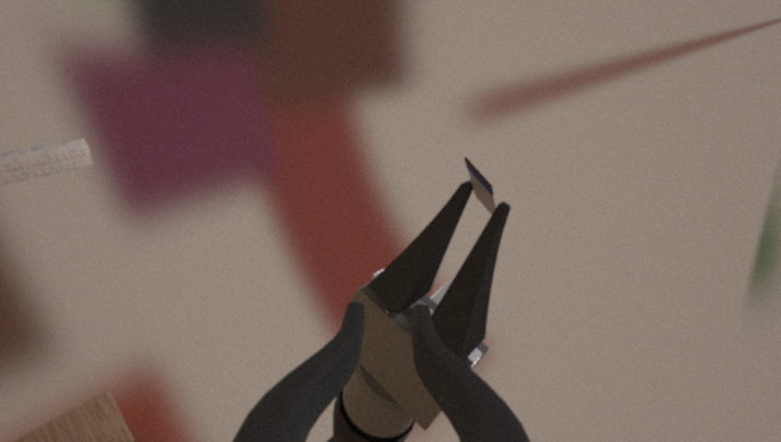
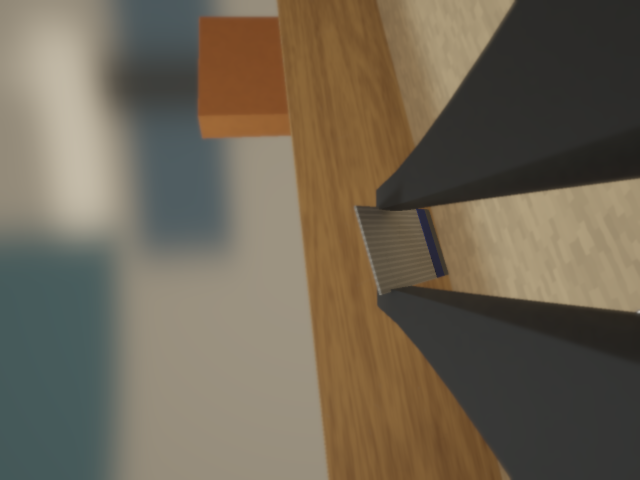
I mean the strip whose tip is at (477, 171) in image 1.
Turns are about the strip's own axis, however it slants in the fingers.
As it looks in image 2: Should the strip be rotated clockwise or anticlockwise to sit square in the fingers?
clockwise

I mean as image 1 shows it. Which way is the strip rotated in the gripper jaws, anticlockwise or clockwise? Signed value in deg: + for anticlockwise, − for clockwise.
-16

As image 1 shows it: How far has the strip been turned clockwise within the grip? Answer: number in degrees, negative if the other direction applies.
16
